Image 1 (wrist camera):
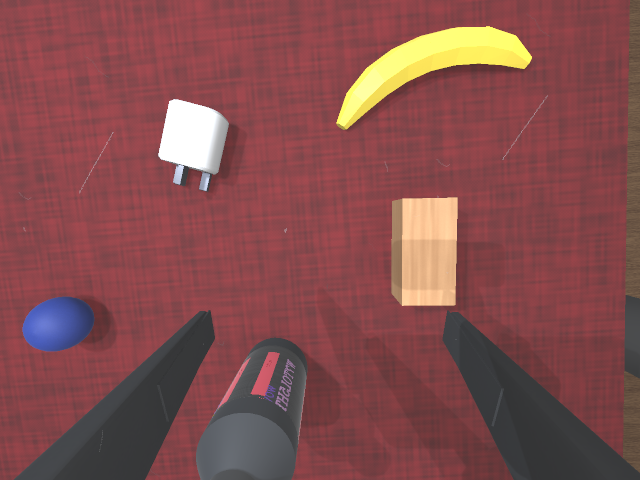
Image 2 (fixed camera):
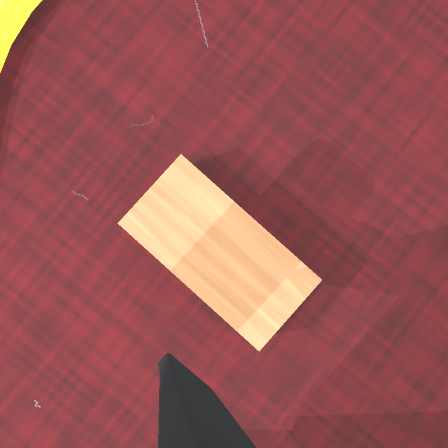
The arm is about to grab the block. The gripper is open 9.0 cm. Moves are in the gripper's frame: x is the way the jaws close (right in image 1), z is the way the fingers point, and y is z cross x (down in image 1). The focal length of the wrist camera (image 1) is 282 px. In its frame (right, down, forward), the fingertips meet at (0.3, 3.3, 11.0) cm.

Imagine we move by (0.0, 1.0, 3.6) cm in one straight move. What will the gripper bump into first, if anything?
Nothing
